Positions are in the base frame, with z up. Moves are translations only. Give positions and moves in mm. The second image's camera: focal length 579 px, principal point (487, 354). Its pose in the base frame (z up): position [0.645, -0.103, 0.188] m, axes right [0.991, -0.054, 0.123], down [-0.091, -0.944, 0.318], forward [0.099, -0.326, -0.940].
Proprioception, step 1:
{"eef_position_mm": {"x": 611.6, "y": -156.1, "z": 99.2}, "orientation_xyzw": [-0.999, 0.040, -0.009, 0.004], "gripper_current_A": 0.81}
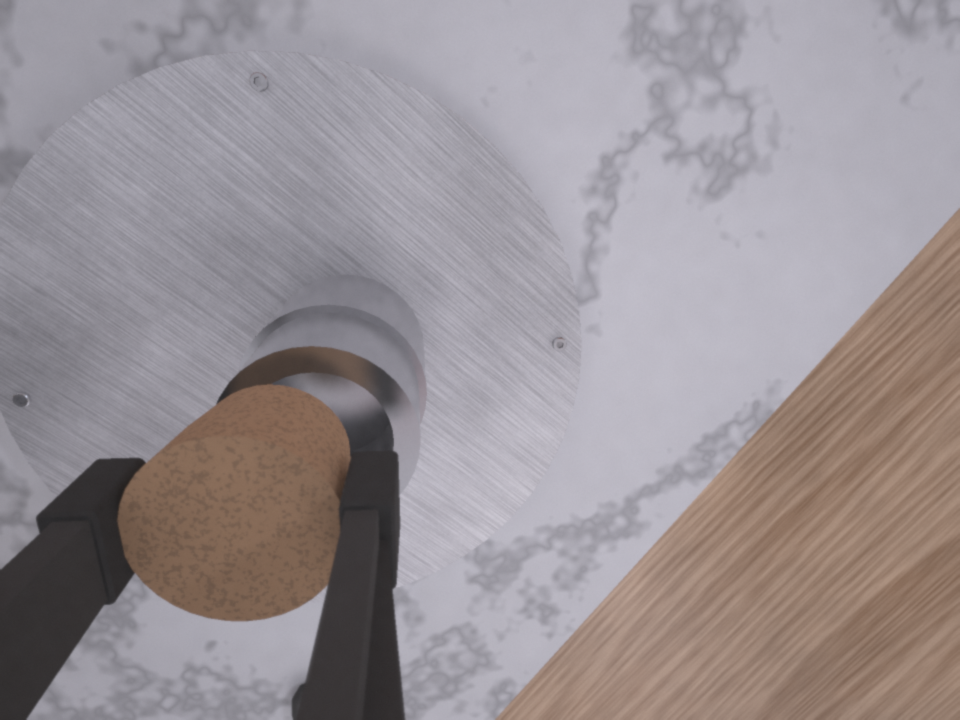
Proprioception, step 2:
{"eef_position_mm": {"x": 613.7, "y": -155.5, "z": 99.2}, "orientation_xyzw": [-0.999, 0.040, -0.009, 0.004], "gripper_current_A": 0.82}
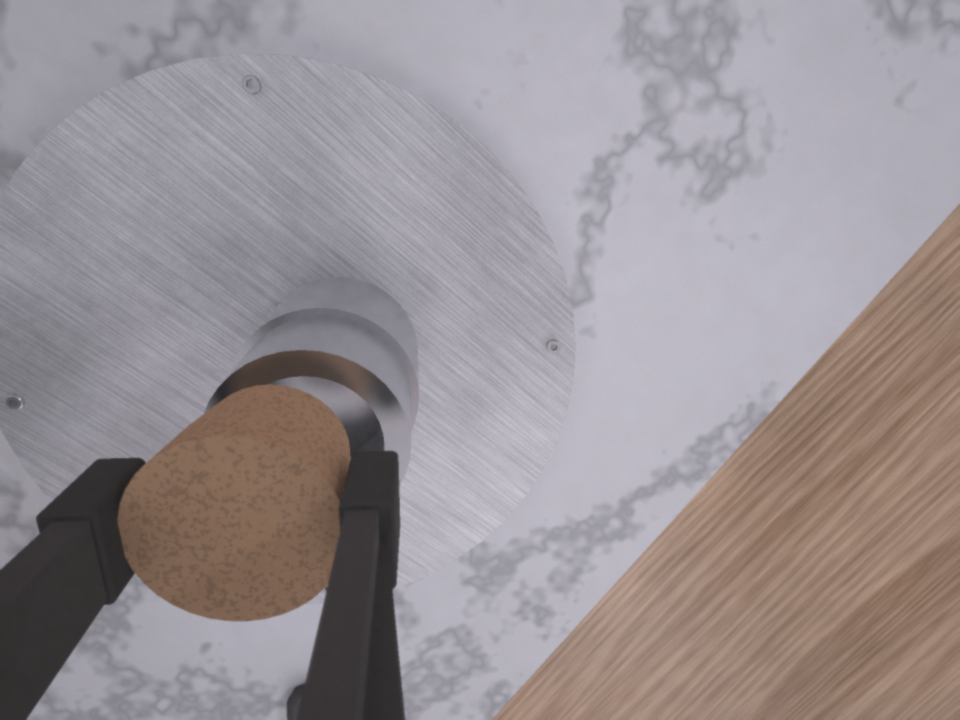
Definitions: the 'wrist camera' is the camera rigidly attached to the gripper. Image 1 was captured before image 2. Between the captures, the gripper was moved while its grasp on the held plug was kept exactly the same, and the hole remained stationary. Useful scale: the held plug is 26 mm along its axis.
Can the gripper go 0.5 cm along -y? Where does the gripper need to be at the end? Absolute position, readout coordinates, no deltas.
{"x": 613.7, "y": -160.5, "z": 99.2}
